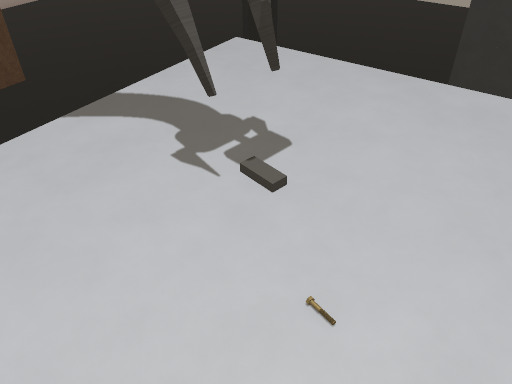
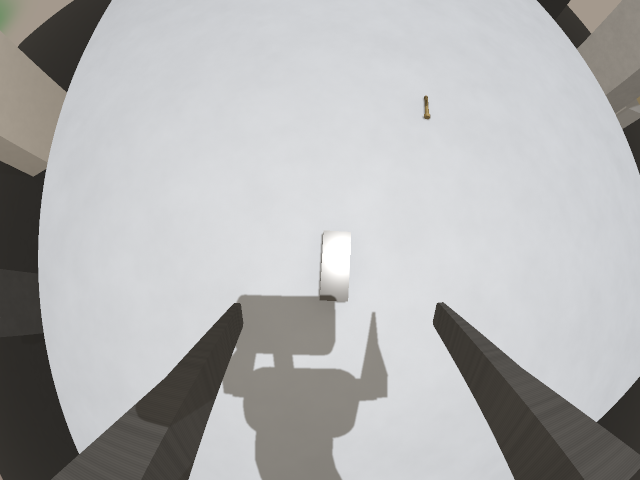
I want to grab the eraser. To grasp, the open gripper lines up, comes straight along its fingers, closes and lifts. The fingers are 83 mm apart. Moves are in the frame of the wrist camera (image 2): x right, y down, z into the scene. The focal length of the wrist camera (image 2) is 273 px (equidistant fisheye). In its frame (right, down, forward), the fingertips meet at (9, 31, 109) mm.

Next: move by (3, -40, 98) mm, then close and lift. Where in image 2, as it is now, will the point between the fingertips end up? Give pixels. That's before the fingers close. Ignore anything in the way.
(335, 228)

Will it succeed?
Yes
